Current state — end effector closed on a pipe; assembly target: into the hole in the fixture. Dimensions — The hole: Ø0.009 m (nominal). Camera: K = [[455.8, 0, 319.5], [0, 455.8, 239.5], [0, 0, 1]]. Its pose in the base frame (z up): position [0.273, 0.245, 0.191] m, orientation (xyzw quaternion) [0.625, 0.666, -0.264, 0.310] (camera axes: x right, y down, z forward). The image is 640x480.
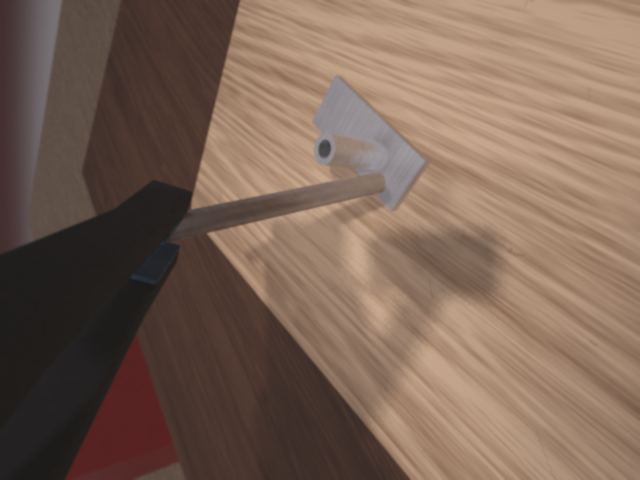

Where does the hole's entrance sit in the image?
[324, 149]
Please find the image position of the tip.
[378, 182]
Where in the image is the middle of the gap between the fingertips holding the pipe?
[164, 223]
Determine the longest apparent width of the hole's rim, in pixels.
19
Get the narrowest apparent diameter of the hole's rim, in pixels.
13
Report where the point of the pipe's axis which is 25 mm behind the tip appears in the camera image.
[329, 193]
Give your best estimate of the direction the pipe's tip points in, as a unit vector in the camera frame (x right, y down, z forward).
[0.83, -0.23, 0.51]
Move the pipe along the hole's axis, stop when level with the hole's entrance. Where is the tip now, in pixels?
[382, 182]
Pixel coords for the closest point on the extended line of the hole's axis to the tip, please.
[320, 148]
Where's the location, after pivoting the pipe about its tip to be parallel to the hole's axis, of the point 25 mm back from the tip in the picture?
[335, 179]
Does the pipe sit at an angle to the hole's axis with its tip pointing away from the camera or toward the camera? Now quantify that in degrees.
8.0° toward
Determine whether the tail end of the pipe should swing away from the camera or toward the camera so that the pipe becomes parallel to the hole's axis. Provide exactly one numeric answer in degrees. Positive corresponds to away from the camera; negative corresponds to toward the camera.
-8.0
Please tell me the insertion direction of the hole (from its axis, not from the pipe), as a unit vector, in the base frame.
[0.00, 0.00, -1.00]
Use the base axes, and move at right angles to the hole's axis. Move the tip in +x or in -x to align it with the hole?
-x
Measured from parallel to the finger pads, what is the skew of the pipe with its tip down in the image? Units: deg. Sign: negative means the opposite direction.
-14.9
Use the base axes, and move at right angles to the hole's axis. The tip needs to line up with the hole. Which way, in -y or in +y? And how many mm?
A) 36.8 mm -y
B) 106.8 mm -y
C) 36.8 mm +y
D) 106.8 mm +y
A
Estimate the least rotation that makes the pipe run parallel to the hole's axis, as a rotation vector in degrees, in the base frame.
[-9, -12, 0]
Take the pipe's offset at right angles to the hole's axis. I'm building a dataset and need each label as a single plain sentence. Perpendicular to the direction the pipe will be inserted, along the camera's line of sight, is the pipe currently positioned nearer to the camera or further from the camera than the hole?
It is positioned nearer to the camera.
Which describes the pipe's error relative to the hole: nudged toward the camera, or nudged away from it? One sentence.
It's nudged toward the camera.
